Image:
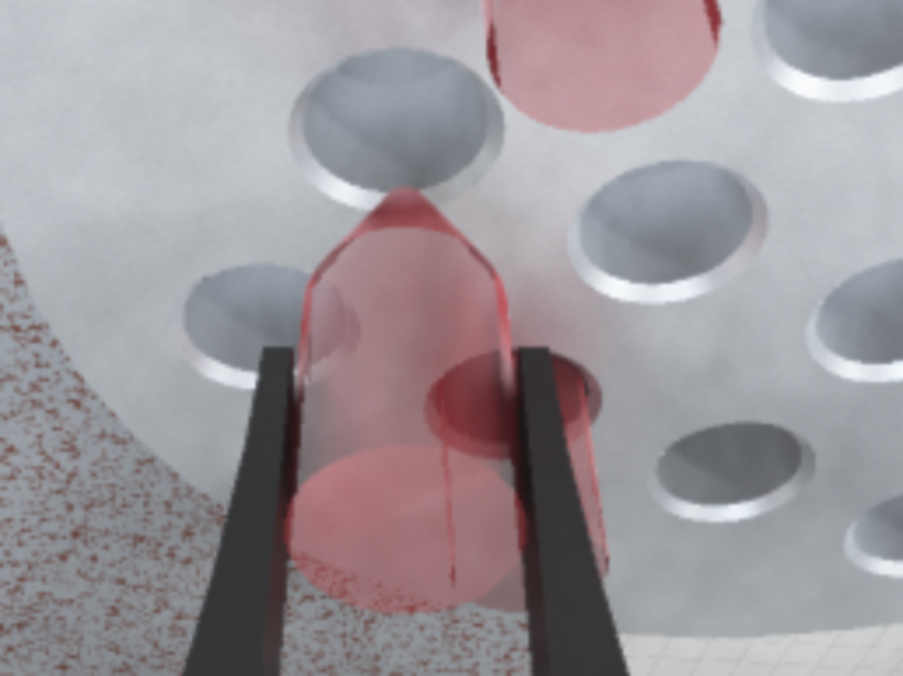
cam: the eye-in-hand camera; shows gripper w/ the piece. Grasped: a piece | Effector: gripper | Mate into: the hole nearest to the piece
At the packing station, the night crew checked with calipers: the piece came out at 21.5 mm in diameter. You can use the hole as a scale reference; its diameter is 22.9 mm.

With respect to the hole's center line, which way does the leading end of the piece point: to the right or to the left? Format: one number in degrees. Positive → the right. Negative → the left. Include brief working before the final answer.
Leading end at (405, 206)
50 mm back along its center line: (406, 523)
If it were straight, that would be at (421, 580)
The difference has a component of 13.2 px to the left
At about 10.96 px/mm, that's 13.2 / 10.96 = 1.2 mm
Its back end leans asin(1.2 / 50) = 1° that way, so its leading end points to the right
=> 1
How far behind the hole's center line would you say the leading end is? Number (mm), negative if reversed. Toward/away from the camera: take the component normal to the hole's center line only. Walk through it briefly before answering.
Leading end at (405, 206), hole at (396, 134)
Gap along the axis ≈ 12.5 mm
Pushed straight in, it lands at (401, 134)
Its miss has a component of 0.5 px away from the viewer
Scale that way ≈ 6.23 px/mm
Offset = 0.5 / 6.23 = 0.1 mm
=> 0.1
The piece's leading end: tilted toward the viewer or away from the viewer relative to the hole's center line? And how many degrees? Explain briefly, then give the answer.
Leading end at (405, 206)
50 mm back along its center line: (406, 523)
If it were straight, that would be at (421, 580)
The difference has a component of 50.8 px toward the viewer
At about 6.04 px/mm, that's 50.8 / 6.04 = 8.4 mm
Its back end leans asin(8.4 / 50) = 10° that way, so its leading end points away from the viewer
=> 10° away
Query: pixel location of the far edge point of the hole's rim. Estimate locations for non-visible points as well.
(399, 202)
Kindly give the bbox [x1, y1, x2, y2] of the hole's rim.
[302, 59, 489, 202]
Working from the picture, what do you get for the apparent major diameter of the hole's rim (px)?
188
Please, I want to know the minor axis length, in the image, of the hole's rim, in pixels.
141
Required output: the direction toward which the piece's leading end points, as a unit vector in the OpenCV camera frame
[0.00, -0.61, 0.79]
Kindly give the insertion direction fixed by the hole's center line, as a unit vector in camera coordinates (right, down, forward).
[-0.03, -0.74, 0.68]
